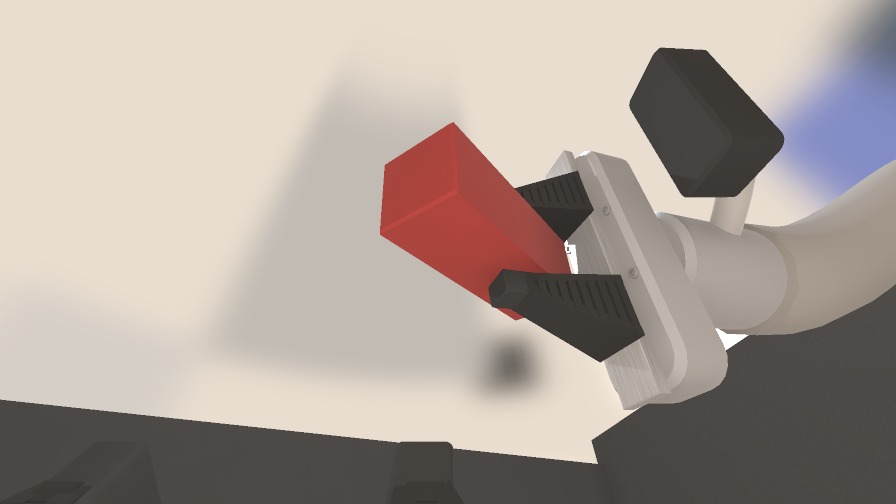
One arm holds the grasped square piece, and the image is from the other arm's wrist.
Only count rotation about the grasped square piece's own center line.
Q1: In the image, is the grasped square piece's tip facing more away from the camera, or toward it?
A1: toward
